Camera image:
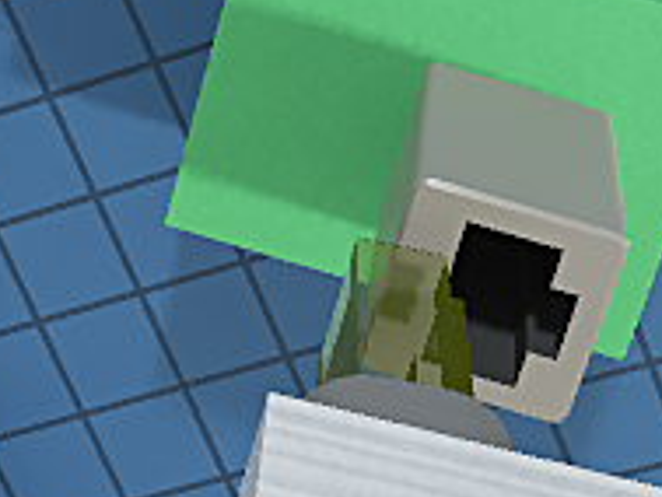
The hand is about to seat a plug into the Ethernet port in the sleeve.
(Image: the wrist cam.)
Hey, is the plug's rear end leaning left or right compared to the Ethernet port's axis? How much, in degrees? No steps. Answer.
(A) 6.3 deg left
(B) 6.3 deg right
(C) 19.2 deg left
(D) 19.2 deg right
B

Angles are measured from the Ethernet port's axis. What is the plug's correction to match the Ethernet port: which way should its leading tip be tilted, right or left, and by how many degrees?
Right, 6.3 degrees

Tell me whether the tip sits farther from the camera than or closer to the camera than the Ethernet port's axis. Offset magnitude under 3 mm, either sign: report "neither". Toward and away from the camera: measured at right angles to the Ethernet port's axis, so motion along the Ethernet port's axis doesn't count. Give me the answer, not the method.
neither

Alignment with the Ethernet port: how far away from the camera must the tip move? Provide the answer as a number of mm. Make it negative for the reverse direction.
0.6
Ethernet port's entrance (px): (491, 305)
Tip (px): (380, 310)
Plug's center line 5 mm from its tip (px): (382, 360)
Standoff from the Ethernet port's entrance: 2.6 mm
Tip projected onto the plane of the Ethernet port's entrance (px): (383, 288)
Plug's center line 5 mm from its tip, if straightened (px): (374, 357)
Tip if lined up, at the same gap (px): (490, 328)
